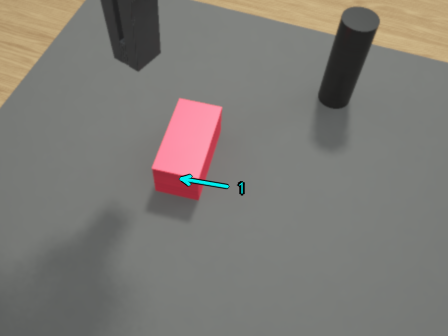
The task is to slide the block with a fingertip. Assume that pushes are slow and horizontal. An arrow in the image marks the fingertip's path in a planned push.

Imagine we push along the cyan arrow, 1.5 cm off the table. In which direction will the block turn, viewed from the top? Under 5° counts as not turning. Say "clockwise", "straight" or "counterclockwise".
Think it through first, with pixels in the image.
The push goes from (227, 186) to (181, 178).
In the image, it goes mostly left.
The center of mass is at (189, 148).
The push's line passes below the center of mass.
Pushing left, below the center of mass, turns it clockwise.
Answer: clockwise
